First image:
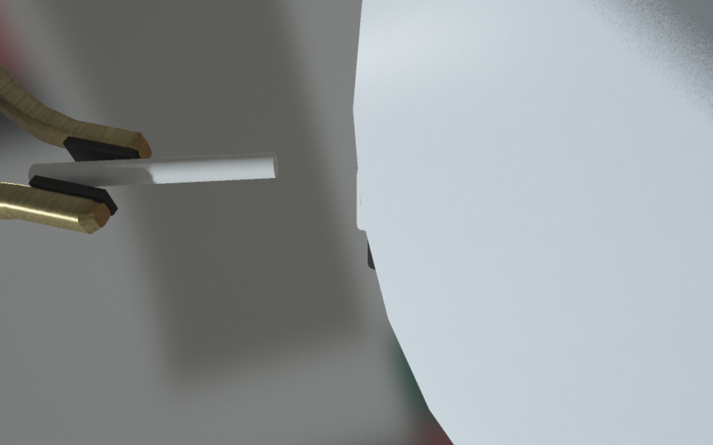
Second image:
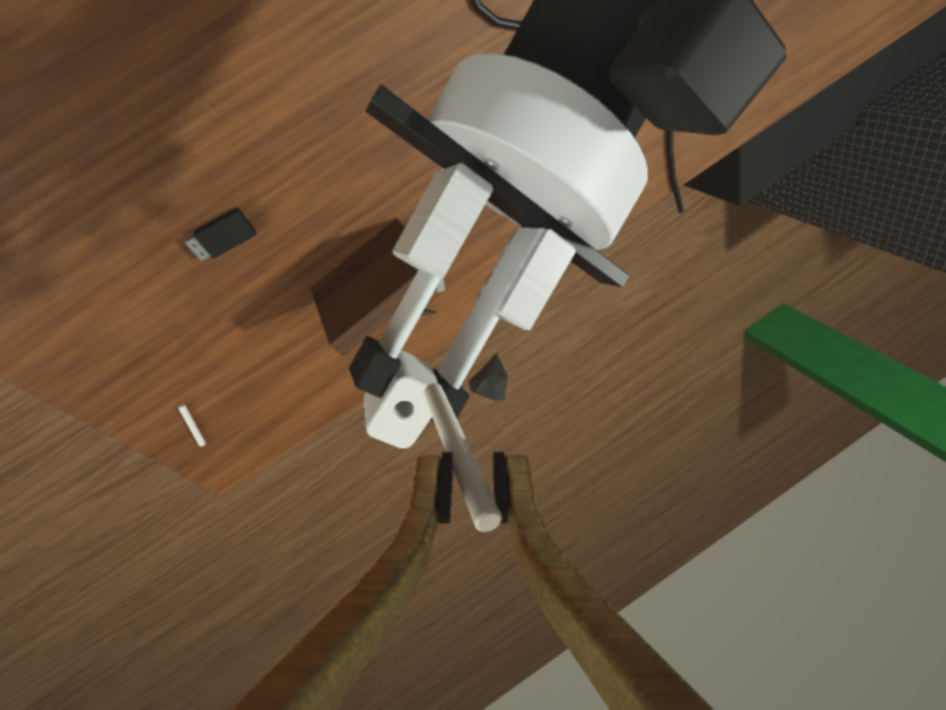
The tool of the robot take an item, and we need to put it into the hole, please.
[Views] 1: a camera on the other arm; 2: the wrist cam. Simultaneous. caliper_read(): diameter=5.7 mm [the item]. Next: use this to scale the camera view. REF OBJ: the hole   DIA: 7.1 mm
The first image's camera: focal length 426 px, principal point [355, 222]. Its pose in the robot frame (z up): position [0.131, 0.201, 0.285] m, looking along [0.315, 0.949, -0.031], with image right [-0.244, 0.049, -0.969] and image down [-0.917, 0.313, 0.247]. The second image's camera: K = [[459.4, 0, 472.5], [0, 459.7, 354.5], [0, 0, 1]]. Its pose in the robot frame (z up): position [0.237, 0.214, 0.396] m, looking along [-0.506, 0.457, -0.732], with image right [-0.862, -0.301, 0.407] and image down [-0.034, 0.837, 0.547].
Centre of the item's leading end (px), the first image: [276, 165]
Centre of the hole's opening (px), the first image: [361, 191]
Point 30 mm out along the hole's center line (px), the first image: [251, 191]
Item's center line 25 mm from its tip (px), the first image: [164, 170]
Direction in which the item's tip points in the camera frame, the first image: [0.99, -0.06, 0.08]
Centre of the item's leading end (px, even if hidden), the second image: [432, 390]
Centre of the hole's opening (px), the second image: [404, 409]
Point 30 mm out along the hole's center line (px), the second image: [415, 462]
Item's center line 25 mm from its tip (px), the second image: [454, 441]
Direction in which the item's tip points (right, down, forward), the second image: [-0.29, -0.44, 0.85]
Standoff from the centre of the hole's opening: 21.3 mm
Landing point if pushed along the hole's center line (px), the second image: [422, 360]
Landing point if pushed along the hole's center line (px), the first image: [369, 166]

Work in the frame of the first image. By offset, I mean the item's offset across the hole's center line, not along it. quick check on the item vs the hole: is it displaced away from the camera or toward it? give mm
toward the camera, 18.8 mm

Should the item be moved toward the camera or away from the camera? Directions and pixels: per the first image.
away from the camera

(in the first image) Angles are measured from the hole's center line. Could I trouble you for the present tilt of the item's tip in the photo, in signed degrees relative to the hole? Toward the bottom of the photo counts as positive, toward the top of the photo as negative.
-3°

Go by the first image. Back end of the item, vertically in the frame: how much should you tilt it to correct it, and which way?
3°, up

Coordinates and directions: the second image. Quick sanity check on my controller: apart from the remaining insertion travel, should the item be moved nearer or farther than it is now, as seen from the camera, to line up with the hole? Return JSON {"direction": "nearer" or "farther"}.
{"direction": "farther"}

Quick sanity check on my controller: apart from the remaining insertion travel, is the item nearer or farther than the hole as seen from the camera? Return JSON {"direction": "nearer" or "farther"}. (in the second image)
{"direction": "nearer"}

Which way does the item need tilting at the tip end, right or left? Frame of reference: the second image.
Right

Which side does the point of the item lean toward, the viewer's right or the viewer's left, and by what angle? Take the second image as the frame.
The viewer's left, 2°
